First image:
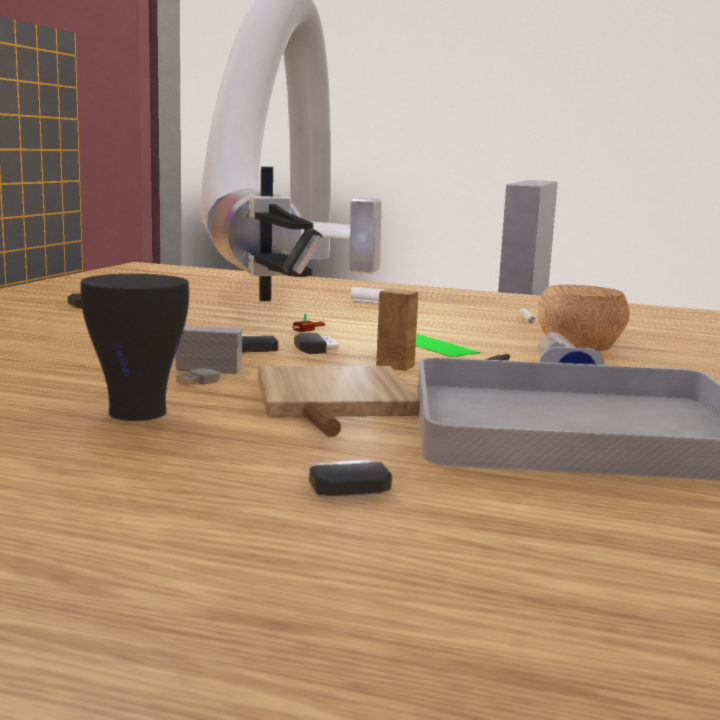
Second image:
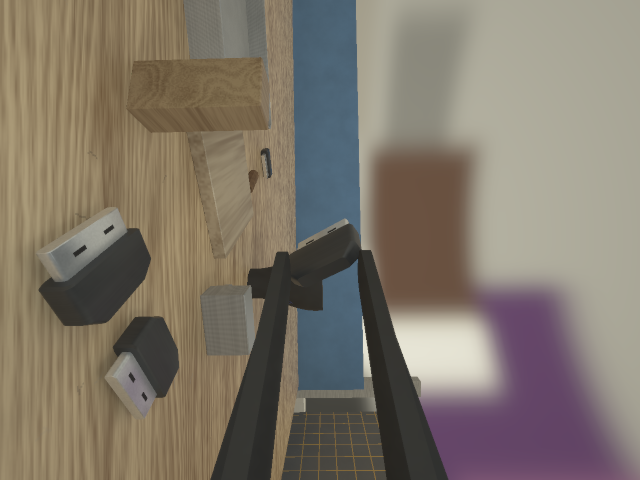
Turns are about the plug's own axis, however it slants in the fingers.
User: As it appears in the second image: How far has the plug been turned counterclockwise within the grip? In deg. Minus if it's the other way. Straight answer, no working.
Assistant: 32

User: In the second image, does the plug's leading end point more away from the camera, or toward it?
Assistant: away

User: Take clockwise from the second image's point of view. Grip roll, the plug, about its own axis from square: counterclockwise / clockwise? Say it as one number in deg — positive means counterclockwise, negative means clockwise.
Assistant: 32

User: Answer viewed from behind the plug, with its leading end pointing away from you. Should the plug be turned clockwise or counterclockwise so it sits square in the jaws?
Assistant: clockwise

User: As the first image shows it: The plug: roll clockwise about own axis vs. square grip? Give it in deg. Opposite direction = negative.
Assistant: 32
